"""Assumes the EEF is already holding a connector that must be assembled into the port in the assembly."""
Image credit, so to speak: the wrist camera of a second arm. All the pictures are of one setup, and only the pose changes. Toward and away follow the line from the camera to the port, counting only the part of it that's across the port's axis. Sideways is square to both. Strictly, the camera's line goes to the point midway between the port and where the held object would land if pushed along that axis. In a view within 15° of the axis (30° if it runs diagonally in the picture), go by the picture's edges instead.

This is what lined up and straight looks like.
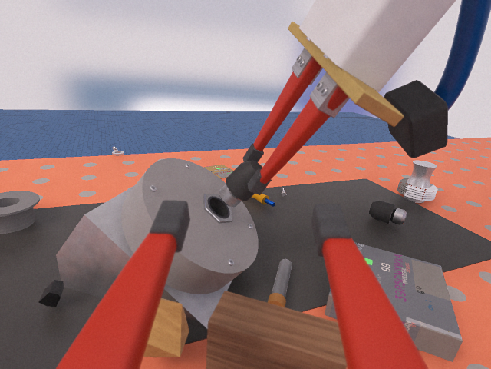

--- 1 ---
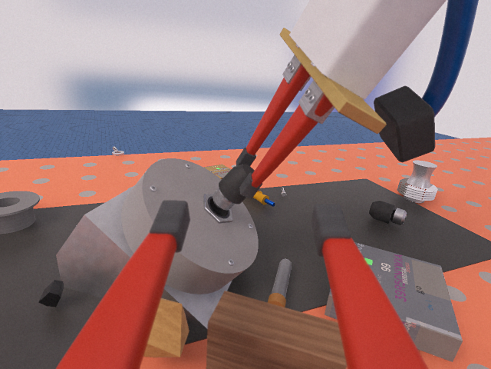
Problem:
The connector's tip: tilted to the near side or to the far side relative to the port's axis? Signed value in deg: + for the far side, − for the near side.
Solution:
-1
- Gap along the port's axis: 0.0029 m

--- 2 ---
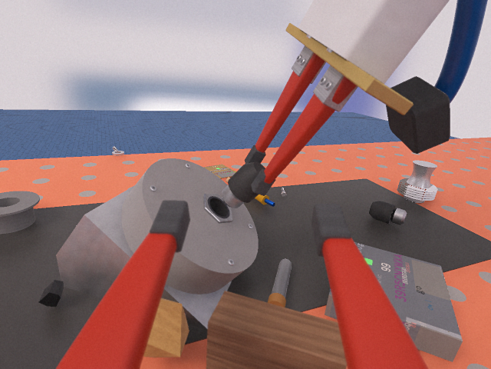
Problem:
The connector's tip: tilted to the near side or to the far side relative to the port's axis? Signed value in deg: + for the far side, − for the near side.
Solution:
2
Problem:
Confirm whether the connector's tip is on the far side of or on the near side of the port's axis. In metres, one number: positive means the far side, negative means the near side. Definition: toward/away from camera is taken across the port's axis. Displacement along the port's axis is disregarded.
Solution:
-0.0024
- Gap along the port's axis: 0.0120 m

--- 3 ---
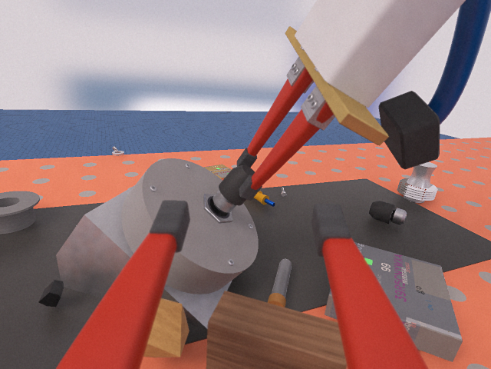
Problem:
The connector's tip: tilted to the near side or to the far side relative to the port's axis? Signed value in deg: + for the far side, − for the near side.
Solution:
-3
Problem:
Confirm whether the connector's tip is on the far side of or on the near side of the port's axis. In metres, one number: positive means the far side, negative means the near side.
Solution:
-0.0024
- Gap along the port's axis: 0.0032 m

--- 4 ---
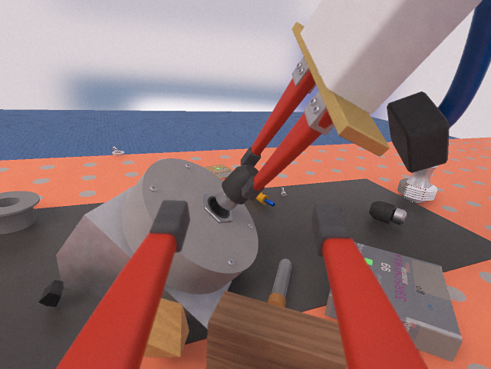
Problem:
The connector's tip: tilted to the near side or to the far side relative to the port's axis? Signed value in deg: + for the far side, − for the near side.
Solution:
0
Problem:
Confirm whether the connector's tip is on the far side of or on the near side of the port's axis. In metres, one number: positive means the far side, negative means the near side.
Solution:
0.0000
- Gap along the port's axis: 0.0052 m
